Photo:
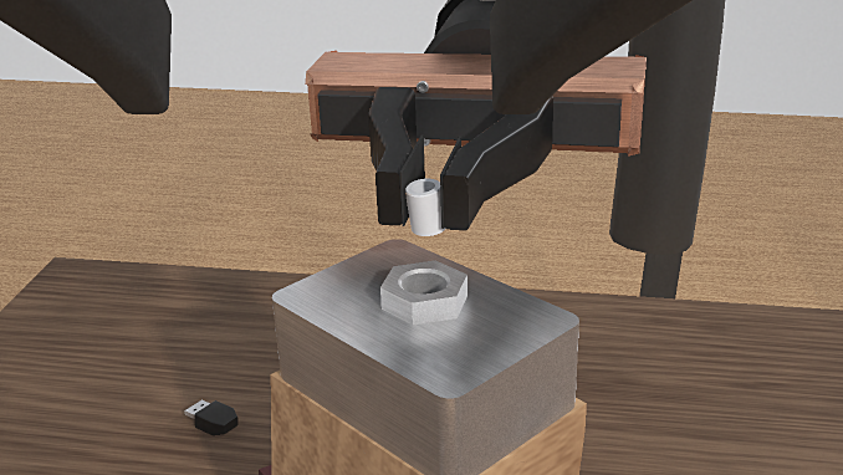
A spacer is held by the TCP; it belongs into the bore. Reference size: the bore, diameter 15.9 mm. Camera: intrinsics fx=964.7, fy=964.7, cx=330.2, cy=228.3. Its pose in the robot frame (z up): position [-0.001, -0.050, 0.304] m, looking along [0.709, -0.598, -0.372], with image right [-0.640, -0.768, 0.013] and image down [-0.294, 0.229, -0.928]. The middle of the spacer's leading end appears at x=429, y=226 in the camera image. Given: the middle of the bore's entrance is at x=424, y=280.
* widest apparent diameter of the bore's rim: 45 px
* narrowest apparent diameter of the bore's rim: 22 px

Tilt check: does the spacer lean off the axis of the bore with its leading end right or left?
right

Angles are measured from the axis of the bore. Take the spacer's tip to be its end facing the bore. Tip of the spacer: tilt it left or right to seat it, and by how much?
Left by 6°
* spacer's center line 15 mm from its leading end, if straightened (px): x=428, y=187
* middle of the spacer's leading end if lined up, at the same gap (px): x=422, y=237
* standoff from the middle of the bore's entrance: 17 mm

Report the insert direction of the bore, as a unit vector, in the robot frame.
[0.00, -0.11, -0.99]
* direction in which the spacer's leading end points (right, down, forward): [0.18, 0.85, 0.49]

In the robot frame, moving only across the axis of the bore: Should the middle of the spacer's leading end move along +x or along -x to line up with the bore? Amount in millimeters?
-x, 4 mm

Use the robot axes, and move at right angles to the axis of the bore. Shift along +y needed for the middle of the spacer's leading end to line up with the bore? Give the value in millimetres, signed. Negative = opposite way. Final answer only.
7

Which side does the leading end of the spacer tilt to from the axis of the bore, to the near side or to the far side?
far side
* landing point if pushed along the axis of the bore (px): x=430, y=269

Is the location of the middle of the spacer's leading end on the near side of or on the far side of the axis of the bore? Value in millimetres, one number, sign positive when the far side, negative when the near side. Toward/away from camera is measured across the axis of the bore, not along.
8

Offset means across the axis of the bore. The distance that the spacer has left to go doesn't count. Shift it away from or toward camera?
Toward
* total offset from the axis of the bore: 8 mm
